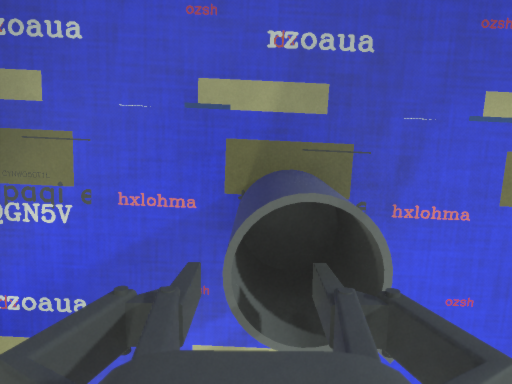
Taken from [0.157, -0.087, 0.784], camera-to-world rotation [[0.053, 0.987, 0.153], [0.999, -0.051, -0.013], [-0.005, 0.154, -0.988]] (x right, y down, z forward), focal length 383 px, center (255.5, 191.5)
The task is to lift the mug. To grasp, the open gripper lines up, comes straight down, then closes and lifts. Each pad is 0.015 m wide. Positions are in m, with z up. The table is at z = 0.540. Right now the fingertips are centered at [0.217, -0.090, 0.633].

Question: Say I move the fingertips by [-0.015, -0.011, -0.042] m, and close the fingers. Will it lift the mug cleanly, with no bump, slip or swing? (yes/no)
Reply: yes

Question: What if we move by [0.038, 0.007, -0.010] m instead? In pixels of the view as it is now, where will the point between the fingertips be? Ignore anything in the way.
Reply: [275, 349]

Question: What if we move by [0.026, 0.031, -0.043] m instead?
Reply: [317, 293]

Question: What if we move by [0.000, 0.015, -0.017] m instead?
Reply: [290, 263]

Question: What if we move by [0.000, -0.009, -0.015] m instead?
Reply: [237, 267]
